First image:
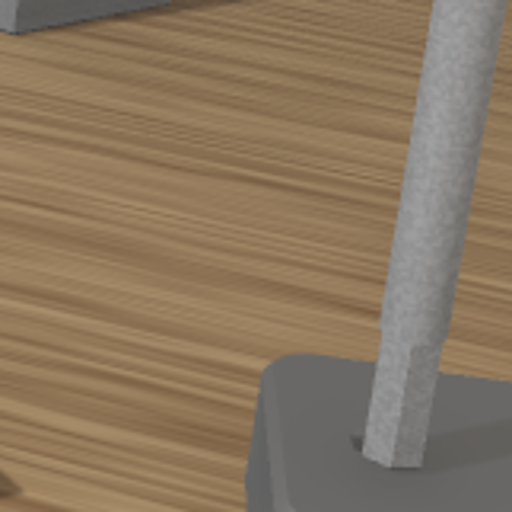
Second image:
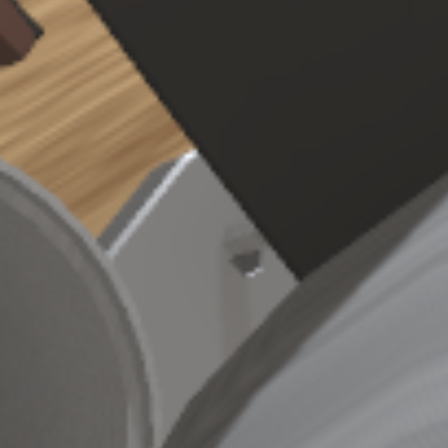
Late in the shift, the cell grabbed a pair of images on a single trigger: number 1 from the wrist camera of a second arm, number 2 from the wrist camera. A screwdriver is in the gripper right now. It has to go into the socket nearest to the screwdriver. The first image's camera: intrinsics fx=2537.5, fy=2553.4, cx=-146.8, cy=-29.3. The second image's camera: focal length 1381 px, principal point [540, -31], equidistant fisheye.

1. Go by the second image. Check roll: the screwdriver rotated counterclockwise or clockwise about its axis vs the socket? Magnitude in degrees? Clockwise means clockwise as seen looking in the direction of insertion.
Clockwise, 7°
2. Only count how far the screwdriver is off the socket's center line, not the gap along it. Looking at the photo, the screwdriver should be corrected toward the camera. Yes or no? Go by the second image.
No
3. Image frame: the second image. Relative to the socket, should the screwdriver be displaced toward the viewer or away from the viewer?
Away from the viewer
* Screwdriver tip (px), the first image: [391, 457]
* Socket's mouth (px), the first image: [386, 445]
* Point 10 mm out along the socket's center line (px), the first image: [407, 321]
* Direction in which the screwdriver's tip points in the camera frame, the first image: [-0.10, 0.96, 0.26]
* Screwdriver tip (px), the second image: [234, 241]
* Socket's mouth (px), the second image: [247, 256]
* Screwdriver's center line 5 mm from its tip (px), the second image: [253, 234]
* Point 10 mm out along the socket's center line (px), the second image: [287, 244]
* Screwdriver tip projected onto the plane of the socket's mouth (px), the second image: [232, 241]
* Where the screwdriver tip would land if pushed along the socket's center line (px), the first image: [390, 463]
